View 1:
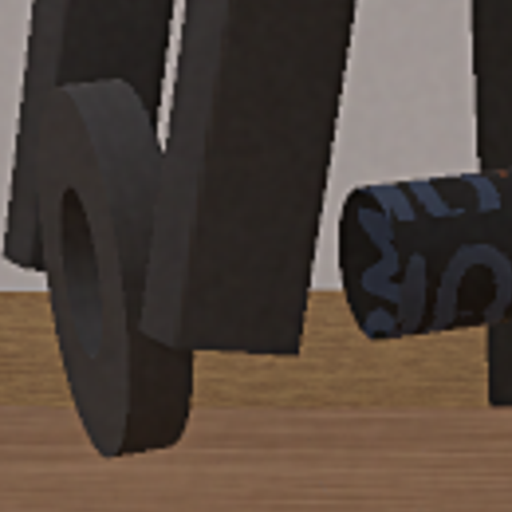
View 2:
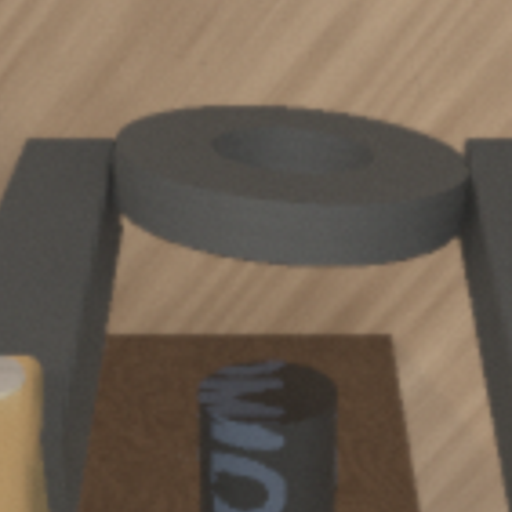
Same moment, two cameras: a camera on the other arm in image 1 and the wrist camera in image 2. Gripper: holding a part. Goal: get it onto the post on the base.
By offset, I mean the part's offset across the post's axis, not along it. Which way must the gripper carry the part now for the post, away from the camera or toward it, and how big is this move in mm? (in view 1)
Toward the camera, 1.5 mm.
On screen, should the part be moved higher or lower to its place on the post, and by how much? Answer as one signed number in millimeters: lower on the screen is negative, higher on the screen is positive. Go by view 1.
-2.8 mm
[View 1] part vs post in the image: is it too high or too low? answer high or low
high
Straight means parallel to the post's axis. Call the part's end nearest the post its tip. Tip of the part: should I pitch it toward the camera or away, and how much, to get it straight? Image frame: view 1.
Away, 5°
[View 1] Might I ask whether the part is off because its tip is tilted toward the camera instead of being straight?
Yes
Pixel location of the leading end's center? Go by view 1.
[143, 262]
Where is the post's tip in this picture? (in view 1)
[368, 263]
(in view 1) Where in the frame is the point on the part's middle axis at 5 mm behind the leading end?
[89, 270]
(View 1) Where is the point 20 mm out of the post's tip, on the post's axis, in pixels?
[164, 291]
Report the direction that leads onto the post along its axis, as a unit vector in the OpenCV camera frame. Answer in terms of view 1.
[0.90, -0.09, 0.44]
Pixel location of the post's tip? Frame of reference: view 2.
[267, 391]
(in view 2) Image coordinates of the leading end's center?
[287, 207]
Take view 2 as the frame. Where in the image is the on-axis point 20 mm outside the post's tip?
[267, 209]
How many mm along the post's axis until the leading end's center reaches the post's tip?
21.1 mm
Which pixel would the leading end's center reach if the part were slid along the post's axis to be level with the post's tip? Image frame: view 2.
[287, 403]
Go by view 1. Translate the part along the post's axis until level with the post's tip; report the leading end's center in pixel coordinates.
[358, 234]
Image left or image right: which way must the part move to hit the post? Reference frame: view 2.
Image left
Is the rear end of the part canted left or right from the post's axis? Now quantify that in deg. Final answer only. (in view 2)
5° right
